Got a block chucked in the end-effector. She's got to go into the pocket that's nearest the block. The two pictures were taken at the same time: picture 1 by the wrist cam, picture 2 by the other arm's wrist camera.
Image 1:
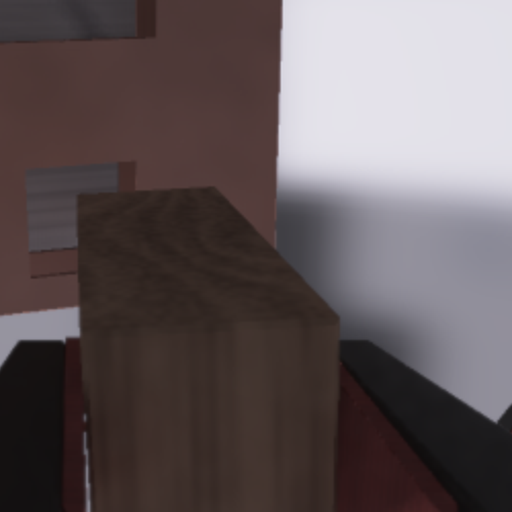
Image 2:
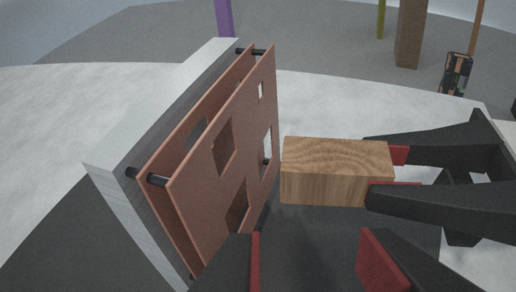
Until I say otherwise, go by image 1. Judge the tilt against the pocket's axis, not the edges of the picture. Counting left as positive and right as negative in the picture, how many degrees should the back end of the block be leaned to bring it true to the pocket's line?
-11°

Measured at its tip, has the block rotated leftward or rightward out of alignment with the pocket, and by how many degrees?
Rightward, 11°

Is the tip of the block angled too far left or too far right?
Too far right

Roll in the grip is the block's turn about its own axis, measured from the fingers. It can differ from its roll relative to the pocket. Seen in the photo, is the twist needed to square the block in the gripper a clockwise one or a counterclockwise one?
It's a clockwise twist.

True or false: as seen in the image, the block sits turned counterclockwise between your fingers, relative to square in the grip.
True

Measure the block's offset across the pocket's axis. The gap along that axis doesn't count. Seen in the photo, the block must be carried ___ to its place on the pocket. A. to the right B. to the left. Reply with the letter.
B

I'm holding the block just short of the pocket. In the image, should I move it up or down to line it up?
down
